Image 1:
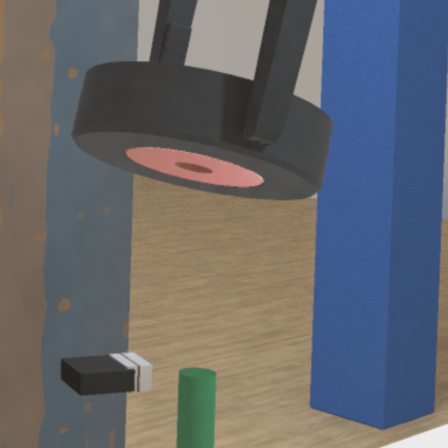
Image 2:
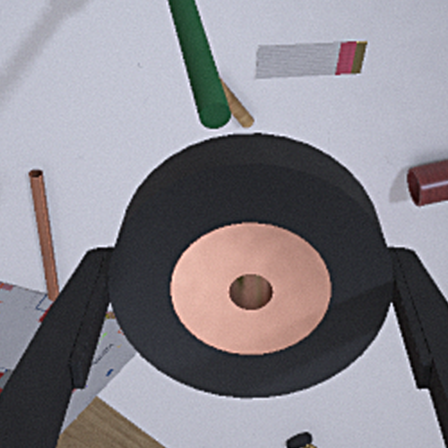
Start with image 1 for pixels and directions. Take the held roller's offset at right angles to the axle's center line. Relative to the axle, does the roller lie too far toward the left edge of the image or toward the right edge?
It lies too far toward the left edge.
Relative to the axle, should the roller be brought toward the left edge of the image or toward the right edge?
It should be brought toward the right edge.
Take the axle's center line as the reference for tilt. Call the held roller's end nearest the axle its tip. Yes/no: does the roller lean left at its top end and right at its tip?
no
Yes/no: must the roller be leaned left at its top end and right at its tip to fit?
yes
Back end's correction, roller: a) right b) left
b
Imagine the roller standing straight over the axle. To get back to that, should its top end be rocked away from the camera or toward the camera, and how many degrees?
Toward the camera, 18 degrees.
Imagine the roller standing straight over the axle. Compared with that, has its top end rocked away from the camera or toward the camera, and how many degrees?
Away from the camera, 18 degrees.
